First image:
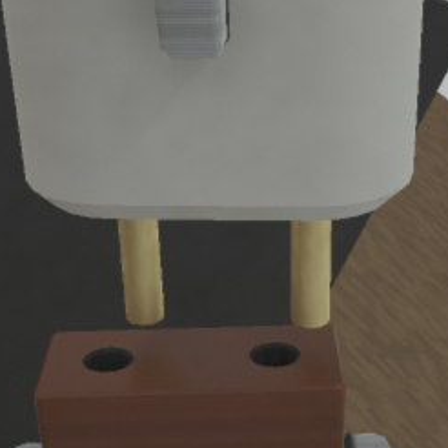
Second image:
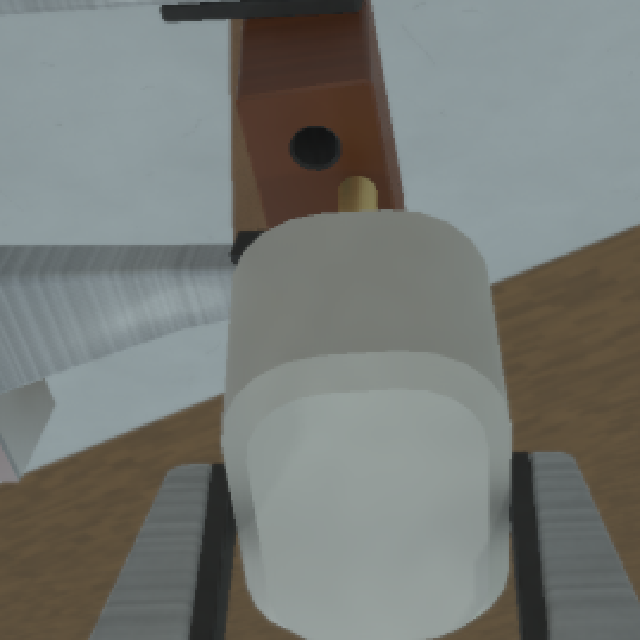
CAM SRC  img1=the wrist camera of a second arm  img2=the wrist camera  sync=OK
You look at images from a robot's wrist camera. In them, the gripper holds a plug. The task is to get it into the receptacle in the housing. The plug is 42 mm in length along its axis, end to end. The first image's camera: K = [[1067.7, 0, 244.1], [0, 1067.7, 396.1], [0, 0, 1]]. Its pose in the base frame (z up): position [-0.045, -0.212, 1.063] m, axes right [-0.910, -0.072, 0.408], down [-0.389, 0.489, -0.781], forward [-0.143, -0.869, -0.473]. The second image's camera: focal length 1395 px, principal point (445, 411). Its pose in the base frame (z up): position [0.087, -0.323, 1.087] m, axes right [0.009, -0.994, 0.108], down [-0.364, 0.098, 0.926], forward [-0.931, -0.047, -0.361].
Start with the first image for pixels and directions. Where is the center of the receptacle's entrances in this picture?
(191, 357)

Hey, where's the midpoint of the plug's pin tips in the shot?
(227, 321)

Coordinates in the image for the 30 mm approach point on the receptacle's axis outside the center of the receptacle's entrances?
(175, 93)

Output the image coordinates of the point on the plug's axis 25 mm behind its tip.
(219, 104)

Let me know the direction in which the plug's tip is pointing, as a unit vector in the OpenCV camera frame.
[0.02, 0.86, 0.52]

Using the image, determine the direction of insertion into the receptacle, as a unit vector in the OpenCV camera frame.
[0.03, 0.86, 0.52]

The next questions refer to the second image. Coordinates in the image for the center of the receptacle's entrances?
(330, 218)

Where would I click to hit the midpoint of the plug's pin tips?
(362, 258)

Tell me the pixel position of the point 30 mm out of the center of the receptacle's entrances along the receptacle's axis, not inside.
(333, 391)

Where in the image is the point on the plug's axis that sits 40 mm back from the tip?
(373, 510)

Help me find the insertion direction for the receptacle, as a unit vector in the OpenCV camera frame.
[-0.07, -0.68, 0.73]

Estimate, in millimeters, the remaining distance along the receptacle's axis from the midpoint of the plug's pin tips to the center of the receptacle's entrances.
3 mm

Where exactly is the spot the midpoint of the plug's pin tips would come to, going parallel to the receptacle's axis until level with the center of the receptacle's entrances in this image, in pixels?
(361, 243)

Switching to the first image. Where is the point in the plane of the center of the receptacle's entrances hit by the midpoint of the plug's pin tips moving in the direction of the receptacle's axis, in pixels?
(228, 343)

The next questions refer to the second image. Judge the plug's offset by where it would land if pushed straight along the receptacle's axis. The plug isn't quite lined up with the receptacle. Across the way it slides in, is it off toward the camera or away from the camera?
away

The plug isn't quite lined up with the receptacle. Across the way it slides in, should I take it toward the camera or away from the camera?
toward

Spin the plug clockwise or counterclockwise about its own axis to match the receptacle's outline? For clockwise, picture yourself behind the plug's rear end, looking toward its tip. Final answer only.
Counterclockwise

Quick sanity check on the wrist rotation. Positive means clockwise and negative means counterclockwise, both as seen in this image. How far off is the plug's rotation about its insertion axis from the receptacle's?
6°

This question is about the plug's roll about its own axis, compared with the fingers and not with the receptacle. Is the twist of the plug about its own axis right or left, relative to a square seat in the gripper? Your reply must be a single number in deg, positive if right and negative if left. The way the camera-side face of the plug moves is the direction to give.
0

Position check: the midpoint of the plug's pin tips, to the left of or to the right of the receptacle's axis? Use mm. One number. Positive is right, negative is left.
4

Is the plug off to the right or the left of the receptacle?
It's off to the right.

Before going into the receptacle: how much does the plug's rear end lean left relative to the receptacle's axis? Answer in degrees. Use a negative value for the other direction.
0

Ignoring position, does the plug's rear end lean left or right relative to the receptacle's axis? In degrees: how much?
0°
